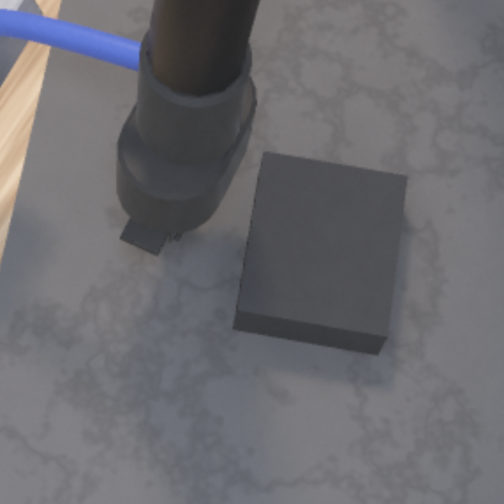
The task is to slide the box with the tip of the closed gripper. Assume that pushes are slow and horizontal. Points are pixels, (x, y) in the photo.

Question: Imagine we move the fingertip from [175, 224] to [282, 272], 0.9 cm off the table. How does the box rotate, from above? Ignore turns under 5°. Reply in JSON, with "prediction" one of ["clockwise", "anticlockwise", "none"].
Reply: {"prediction": "anticlockwise"}
